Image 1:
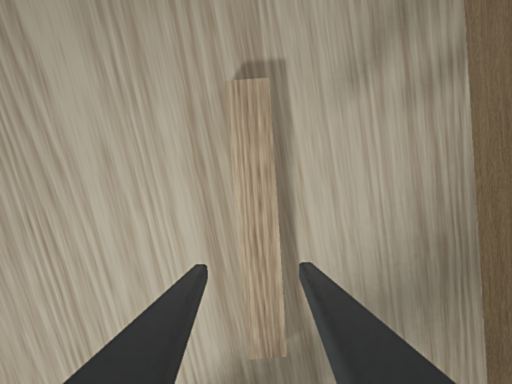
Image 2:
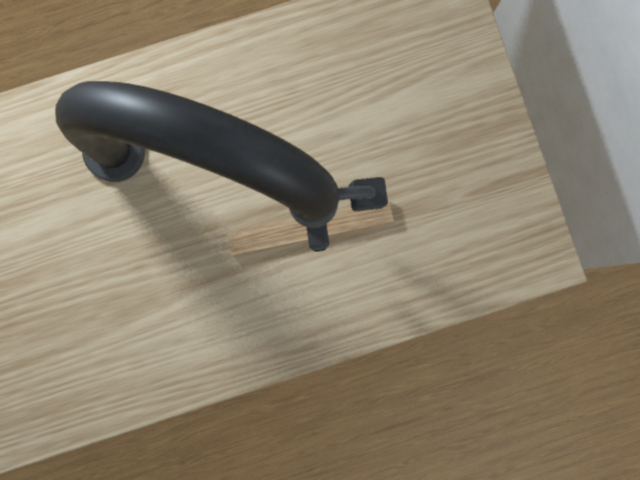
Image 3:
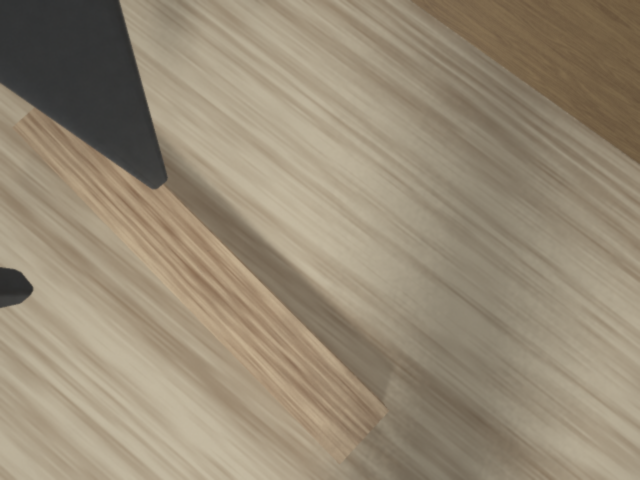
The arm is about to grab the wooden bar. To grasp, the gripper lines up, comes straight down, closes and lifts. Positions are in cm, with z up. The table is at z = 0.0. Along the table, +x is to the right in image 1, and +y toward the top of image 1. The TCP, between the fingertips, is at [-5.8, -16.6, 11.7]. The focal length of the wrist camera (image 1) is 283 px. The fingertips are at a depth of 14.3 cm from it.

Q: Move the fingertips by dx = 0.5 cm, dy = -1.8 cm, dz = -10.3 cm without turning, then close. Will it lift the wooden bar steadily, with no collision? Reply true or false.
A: true

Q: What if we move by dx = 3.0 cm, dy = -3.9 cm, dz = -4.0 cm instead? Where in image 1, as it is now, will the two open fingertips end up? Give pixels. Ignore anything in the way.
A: [263, 300] and [331, 298]

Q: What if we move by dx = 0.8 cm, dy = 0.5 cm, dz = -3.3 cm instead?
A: [229, 240] and [303, 239]
